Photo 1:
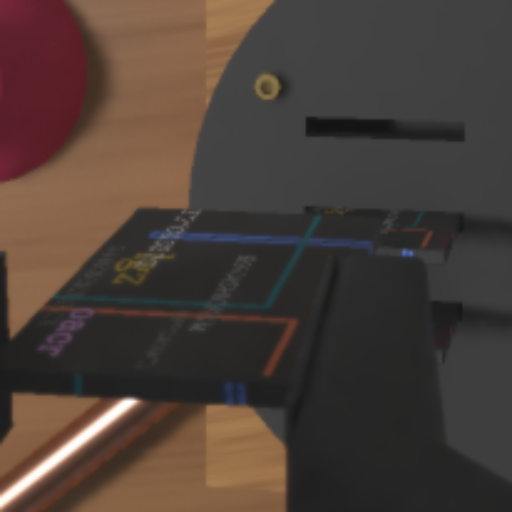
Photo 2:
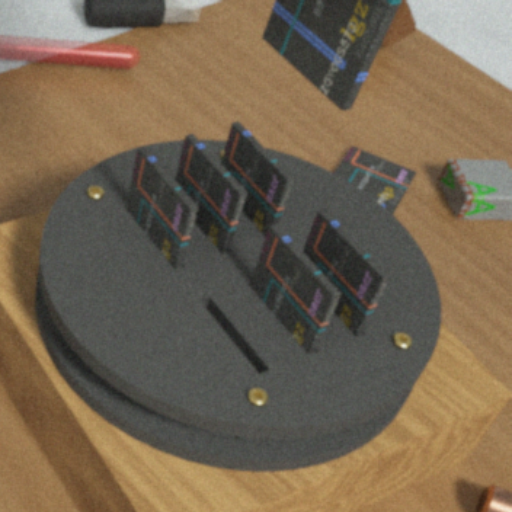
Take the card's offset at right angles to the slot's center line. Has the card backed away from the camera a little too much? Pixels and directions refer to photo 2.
No
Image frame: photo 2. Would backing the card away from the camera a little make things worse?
No
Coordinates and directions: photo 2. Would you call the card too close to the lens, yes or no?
Yes
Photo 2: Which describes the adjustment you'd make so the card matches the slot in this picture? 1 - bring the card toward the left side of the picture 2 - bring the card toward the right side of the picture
2
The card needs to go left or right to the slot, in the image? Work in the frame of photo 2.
Right
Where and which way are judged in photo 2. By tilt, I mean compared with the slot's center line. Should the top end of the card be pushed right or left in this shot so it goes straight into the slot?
Left.
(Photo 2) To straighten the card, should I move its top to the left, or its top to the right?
Top to the left
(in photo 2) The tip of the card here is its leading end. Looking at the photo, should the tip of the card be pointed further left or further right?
It should be pointed further right.
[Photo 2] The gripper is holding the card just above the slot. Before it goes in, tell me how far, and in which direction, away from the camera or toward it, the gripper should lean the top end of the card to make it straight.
5.4 degrees, toward the camera
